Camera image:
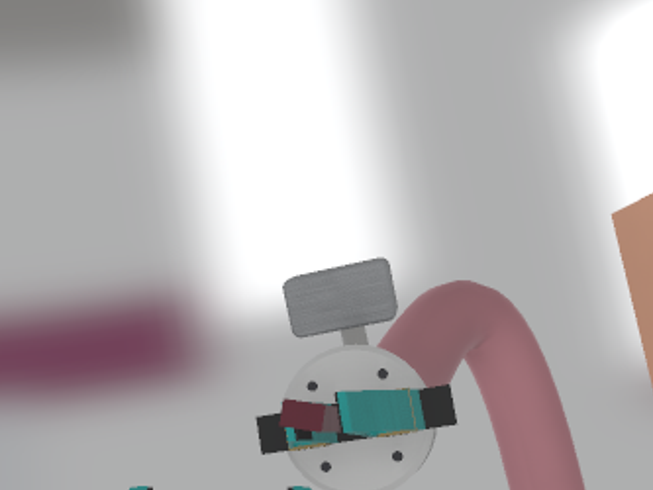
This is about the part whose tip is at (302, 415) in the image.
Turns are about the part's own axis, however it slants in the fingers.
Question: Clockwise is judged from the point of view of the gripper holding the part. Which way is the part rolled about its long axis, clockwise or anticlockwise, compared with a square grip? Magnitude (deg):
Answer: 18° anticlockwise

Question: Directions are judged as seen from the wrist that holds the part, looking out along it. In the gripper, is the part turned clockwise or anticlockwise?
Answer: Anticlockwise
